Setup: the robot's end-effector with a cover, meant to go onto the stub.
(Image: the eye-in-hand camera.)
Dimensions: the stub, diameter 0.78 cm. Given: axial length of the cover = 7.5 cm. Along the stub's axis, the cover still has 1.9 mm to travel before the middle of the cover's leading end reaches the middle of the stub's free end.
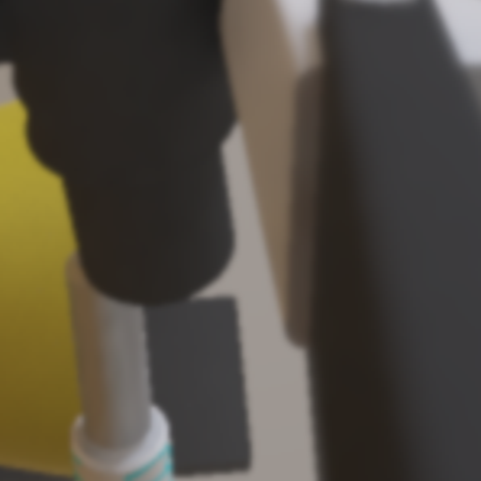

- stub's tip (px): (100, 255)
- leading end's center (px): (158, 248)
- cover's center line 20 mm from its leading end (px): (129, 97)
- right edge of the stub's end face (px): (126, 252)
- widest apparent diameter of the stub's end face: 52 px
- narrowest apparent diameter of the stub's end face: 33 px
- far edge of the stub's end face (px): (99, 239)
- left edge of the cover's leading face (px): (80, 261)
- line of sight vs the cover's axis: 46°
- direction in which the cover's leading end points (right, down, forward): [0.13, 0.86, 0.50]
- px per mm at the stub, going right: 9.4
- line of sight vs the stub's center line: 52°
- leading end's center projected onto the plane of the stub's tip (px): (159, 263)
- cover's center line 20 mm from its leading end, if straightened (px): (144, 84)

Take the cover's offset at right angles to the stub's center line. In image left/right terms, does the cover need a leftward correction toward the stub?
Yes

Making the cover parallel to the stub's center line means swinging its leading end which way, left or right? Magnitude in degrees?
5° left

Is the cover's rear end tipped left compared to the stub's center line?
yes

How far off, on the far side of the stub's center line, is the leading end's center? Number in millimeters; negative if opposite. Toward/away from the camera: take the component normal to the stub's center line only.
-2.3

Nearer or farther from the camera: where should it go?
farther

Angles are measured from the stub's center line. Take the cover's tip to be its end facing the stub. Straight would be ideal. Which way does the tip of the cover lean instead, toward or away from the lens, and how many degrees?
Away from the lens, 6°

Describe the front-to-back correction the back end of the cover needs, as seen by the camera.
Leaning away from the camera
